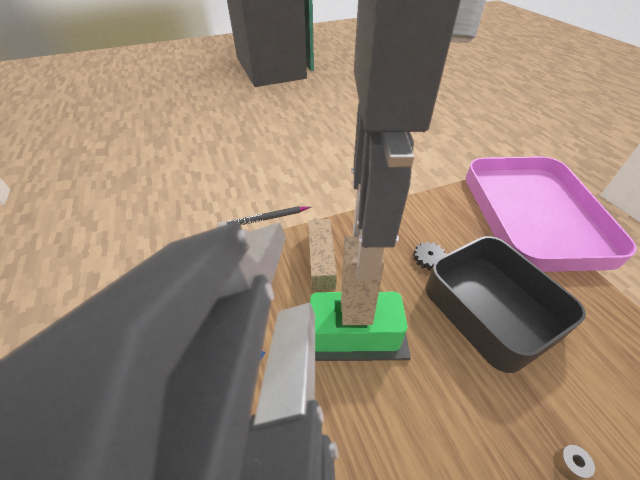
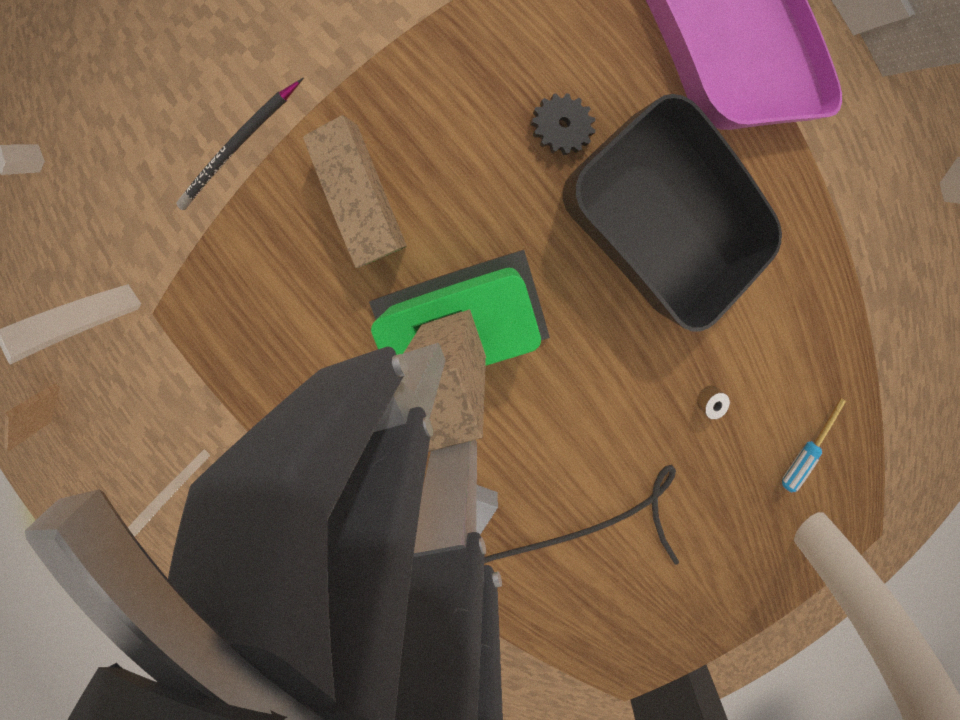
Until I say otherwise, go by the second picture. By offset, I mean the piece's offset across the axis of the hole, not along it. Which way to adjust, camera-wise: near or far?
Far.
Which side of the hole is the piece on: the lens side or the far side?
the lens side
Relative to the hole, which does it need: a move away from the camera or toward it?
away
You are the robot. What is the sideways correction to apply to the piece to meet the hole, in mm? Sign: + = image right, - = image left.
-4.6 mm
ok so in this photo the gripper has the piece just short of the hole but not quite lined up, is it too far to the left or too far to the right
too far to the right
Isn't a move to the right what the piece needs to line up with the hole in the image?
No
